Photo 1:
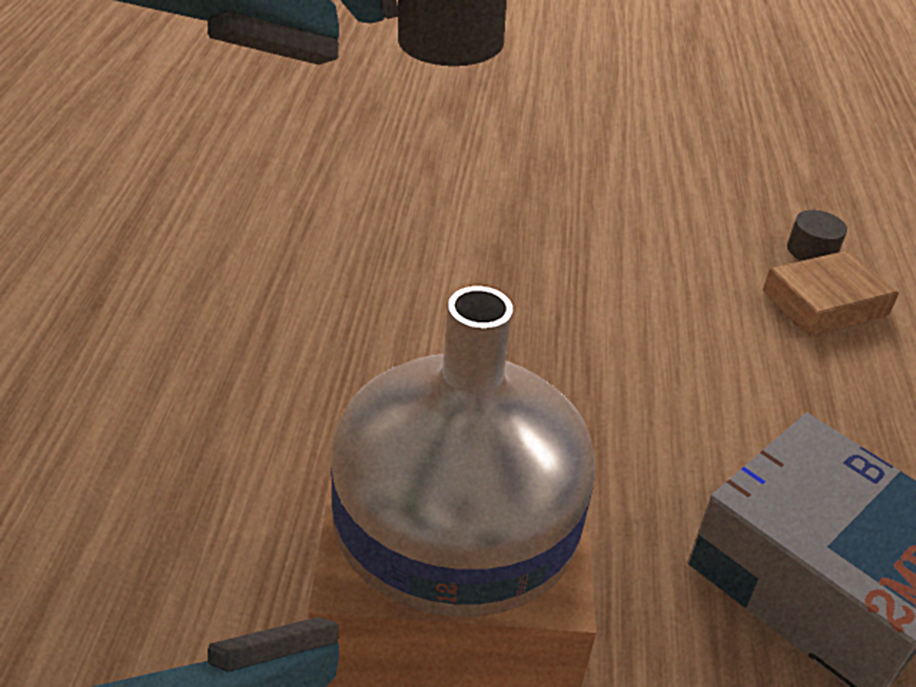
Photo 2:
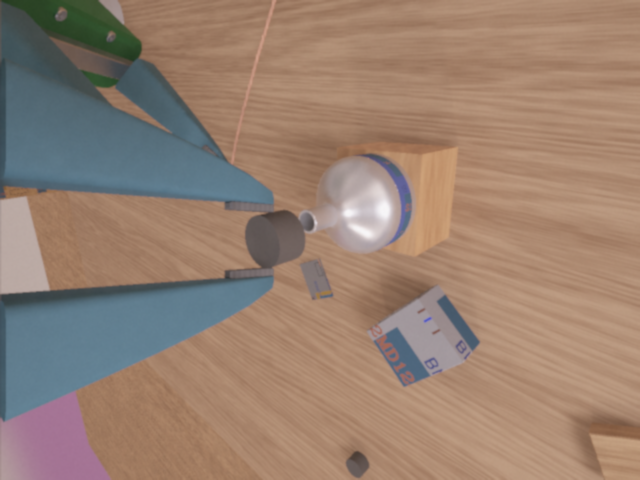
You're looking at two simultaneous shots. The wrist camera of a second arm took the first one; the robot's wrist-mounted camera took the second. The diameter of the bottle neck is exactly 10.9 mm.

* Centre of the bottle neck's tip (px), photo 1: (480, 306)
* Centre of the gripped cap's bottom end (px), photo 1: (451, 42)
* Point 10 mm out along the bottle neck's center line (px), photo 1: (486, 257)
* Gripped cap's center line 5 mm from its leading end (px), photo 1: (451, 13)
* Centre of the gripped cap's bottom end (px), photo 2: (288, 234)
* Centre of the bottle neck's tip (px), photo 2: (307, 221)
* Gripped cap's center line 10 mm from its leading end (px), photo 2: (264, 241)
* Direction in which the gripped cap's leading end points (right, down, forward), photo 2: [0.68, -0.21, 0.70]
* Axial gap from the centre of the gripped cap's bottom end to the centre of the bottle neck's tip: 34 mm
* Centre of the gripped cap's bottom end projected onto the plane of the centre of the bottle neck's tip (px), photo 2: (351, 213)
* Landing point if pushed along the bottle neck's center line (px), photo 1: (438, 219)
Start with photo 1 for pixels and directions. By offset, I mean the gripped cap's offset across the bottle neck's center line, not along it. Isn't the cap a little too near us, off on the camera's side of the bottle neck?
No
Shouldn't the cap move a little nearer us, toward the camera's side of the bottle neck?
Yes
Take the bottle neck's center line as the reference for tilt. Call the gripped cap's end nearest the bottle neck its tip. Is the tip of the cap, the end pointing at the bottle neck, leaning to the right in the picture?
Yes
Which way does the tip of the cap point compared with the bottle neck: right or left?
Right
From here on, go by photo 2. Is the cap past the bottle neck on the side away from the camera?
No
